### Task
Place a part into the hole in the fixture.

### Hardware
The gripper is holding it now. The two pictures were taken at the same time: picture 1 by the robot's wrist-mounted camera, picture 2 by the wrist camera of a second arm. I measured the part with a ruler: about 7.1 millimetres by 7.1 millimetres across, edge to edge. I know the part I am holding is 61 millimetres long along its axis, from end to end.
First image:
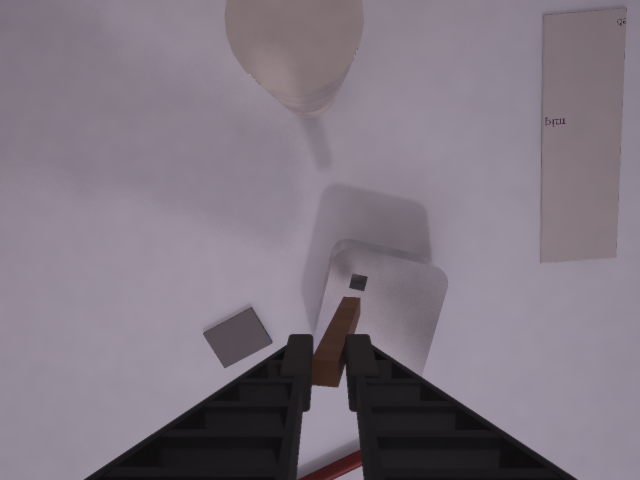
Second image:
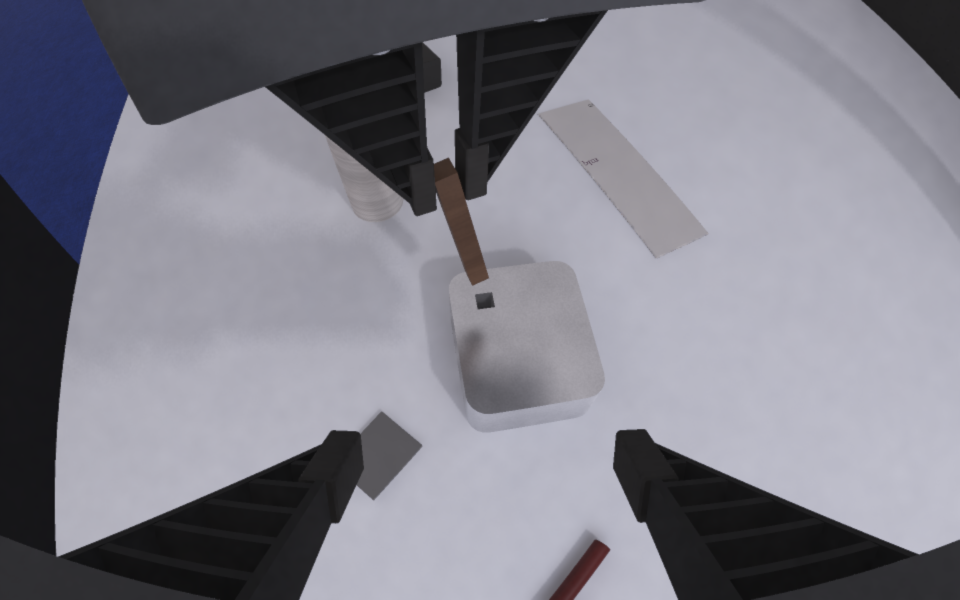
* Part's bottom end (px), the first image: (351, 305)
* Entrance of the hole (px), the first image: (358, 282)
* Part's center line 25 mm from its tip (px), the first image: (343, 326)
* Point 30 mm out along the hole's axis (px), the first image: (364, 302)
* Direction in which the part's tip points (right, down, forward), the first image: [0.19, -0.12, 0.97]
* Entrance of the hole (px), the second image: (484, 300)
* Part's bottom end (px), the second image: (477, 274)
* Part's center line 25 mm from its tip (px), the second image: (464, 238)
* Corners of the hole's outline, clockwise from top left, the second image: (474, 294), (492, 292), (495, 307), (477, 309)
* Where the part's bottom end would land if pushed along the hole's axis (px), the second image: (476, 308)
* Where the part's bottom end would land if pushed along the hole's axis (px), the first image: (348, 286)
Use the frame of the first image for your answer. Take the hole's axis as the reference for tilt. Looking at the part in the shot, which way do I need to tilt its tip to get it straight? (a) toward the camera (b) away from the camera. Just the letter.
a
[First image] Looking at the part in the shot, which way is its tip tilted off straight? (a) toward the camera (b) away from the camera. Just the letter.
b
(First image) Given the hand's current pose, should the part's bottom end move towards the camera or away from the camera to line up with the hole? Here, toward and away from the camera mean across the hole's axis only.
Towards
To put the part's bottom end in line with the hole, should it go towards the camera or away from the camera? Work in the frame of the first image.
Towards
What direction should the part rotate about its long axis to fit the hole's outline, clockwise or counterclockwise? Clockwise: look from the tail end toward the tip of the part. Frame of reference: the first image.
Clockwise
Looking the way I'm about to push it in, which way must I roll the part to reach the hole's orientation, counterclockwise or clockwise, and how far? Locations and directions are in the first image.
Clockwise, 13°.
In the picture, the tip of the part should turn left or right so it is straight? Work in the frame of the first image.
left
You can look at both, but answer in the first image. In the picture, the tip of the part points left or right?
right
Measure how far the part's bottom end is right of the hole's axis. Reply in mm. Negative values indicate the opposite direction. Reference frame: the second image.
-4
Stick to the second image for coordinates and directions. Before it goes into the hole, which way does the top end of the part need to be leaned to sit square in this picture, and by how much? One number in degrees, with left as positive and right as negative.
-10°
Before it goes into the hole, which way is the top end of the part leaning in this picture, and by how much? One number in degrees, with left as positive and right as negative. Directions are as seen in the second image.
10°
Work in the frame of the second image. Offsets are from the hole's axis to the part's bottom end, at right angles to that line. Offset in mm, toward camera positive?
4 mm
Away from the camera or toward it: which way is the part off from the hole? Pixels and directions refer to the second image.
toward
